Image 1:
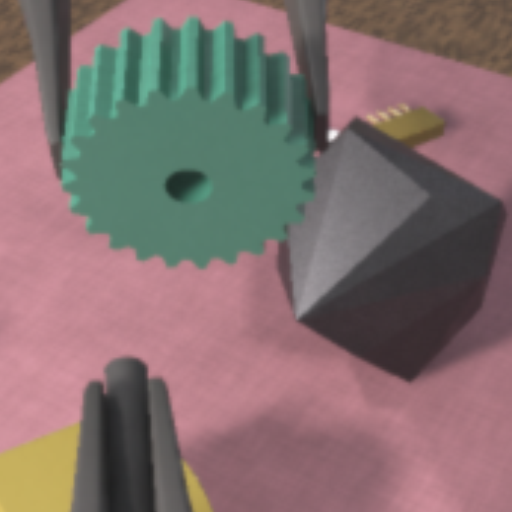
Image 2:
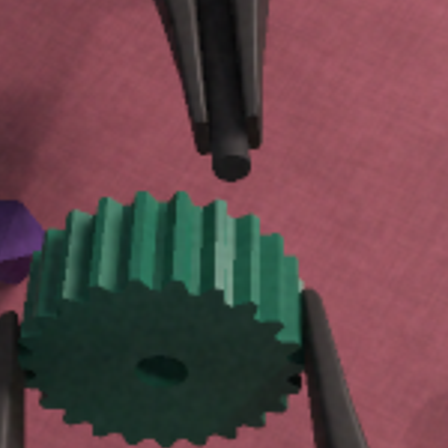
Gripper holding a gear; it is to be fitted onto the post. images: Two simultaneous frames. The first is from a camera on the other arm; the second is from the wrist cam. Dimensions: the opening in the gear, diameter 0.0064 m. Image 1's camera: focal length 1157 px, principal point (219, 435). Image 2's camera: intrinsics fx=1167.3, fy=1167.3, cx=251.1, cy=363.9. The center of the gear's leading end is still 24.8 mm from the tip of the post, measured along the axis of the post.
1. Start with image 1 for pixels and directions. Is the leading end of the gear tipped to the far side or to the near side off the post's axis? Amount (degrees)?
3° to the far side
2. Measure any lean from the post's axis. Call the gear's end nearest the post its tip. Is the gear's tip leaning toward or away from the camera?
It's leaning away from the camera.
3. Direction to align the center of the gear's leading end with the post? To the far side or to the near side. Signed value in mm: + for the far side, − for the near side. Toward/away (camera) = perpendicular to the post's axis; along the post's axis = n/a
6.6
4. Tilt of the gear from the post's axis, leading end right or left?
left
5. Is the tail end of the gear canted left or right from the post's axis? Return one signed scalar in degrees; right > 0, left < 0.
5
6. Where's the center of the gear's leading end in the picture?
(188, 186)
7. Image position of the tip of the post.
(126, 370)
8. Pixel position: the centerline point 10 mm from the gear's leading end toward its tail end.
(190, 133)
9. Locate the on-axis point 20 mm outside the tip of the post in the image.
(120, 252)
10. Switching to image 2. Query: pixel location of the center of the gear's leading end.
(166, 286)
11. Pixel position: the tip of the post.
(232, 168)
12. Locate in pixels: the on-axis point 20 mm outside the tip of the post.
(244, 280)
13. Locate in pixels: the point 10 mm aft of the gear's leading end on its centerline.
(162, 350)
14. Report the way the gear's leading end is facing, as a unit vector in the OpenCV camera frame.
[0.00, -0.81, 0.59]
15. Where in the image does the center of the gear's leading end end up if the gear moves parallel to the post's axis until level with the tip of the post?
(157, 142)
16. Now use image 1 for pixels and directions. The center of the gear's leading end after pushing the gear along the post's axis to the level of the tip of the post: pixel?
(202, 331)
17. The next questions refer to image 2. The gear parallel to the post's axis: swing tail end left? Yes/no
no
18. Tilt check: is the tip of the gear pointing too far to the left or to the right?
right
